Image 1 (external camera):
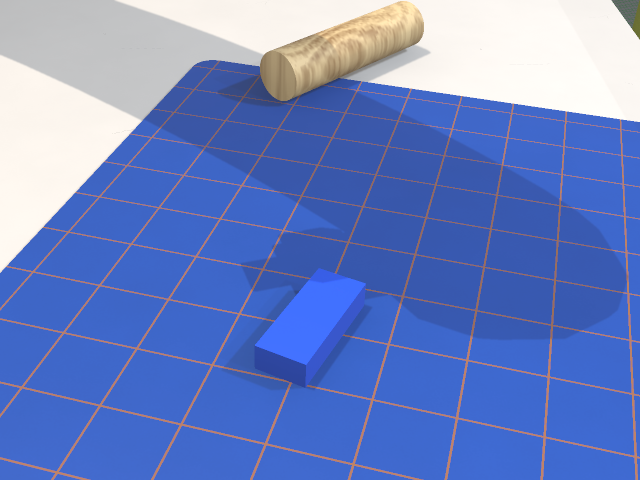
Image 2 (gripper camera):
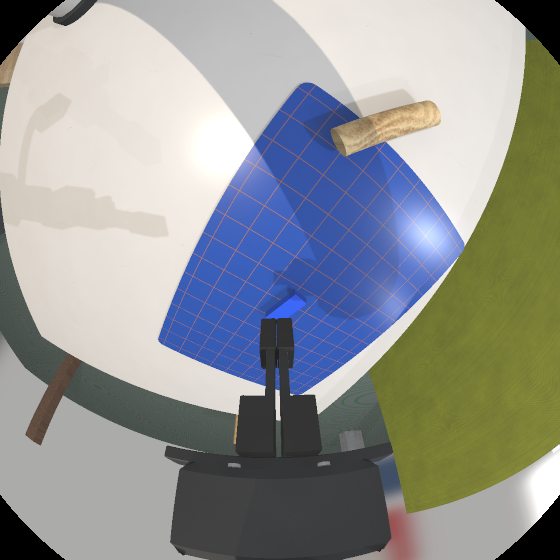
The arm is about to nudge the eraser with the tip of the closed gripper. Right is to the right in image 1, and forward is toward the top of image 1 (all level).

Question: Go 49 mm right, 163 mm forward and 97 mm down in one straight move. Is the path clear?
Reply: No.
